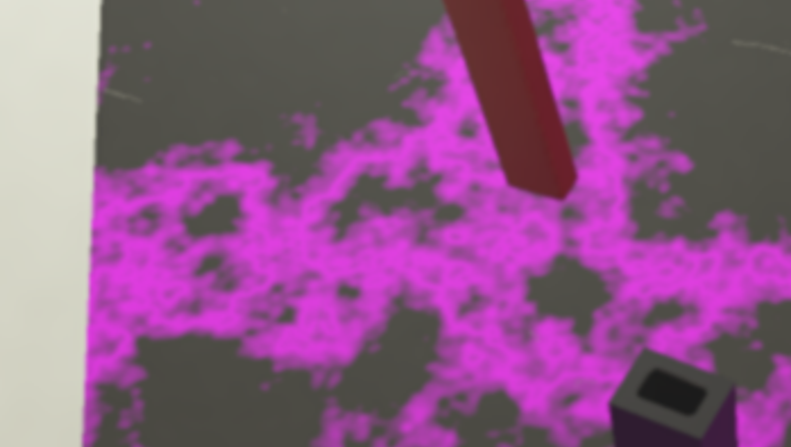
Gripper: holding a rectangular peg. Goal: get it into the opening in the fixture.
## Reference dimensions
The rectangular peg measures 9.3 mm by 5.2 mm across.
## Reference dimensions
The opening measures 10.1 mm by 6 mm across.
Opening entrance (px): (672,391)
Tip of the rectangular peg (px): (542,180)
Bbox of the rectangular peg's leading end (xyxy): [504, 158, 580, 202]
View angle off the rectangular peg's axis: 42°
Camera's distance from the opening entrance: 28.6 cm
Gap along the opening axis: 42.5 mm
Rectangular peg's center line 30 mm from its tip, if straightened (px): (515,18)
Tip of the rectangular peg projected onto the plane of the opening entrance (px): (573,361)
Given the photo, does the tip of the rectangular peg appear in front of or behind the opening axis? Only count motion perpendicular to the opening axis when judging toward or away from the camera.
Behind
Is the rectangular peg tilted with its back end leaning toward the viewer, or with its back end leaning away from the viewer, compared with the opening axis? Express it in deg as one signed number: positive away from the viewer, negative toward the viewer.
-1
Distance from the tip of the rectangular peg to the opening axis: 16.8 mm
